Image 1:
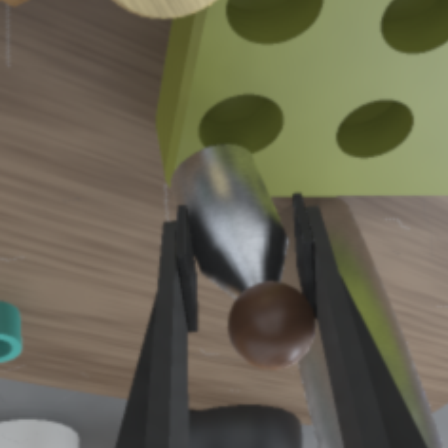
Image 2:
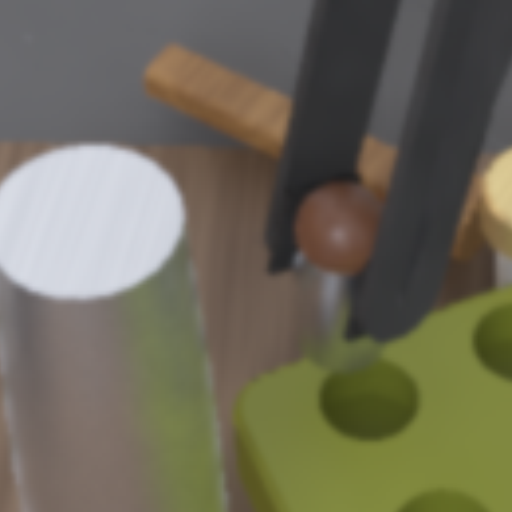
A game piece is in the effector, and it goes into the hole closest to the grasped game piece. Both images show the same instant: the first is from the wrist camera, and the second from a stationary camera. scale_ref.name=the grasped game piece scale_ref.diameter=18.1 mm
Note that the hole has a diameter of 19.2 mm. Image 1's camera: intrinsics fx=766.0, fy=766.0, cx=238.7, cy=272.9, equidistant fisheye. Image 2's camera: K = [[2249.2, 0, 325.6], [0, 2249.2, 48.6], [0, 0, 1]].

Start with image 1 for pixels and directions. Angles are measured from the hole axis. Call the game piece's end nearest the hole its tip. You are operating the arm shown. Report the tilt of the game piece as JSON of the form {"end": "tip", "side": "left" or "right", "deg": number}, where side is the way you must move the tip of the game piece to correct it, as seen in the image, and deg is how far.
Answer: {"end": "tip", "side": "right", "deg": 6}

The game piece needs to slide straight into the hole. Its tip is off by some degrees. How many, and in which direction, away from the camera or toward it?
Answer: 6 degrees, toward the camera.

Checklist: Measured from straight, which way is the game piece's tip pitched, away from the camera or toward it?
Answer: The tip is pitched 6° toward the camera.

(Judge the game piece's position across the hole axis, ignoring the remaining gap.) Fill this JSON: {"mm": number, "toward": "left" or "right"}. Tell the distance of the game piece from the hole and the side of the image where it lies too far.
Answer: {"mm": 8.5, "toward": "left"}

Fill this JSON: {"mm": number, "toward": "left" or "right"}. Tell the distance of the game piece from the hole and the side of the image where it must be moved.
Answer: {"mm": 8.5, "toward": "right"}

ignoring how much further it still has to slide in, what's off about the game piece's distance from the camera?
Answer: it's too close

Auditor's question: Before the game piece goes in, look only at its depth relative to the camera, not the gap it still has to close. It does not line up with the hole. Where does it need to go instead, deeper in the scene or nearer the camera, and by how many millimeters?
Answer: Deeper in the scene, 1.5 mm
